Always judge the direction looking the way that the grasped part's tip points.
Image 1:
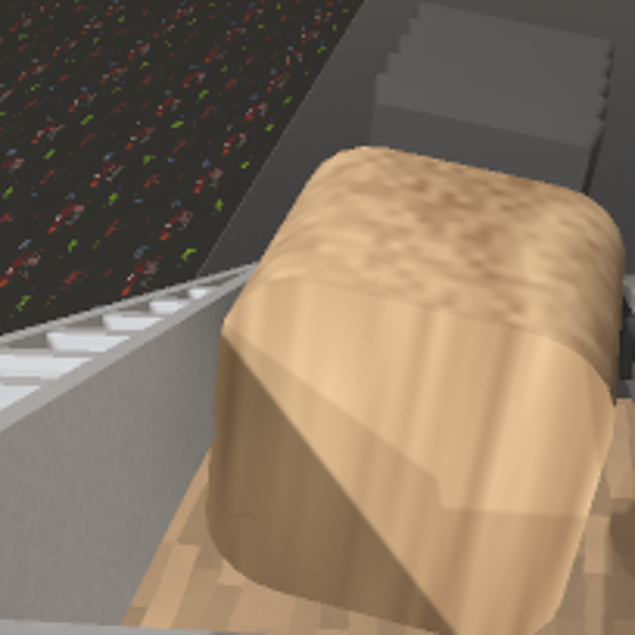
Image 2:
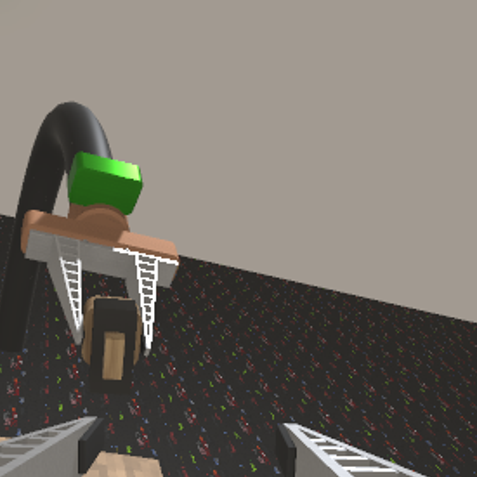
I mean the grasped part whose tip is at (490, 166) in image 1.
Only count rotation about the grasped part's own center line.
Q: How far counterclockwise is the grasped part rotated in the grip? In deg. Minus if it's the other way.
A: -8.5
